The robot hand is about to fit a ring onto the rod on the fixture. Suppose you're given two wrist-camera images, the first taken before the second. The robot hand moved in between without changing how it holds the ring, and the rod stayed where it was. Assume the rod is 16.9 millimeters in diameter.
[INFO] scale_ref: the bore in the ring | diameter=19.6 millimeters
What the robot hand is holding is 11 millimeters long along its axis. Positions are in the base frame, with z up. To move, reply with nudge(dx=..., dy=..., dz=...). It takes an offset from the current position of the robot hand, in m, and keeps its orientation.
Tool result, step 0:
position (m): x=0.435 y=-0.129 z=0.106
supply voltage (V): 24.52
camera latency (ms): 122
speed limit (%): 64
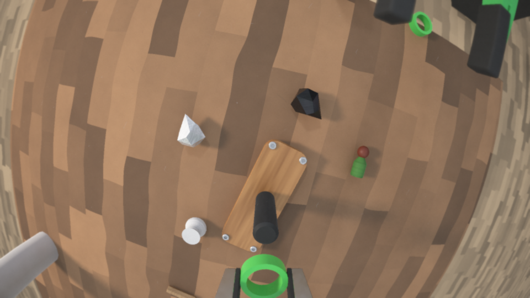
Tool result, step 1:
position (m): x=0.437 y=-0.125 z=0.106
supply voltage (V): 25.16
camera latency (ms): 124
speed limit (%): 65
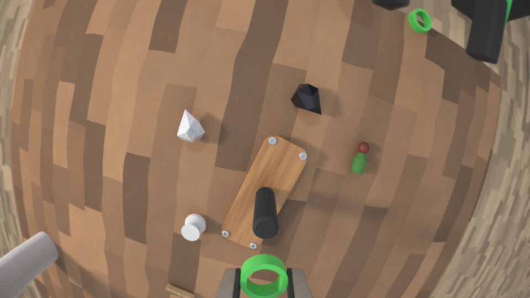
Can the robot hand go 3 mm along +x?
nudge(dx=0.003, dy=0.000, dz=0.000)
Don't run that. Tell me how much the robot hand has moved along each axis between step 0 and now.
x=0.002 y=0.004 z=0.000
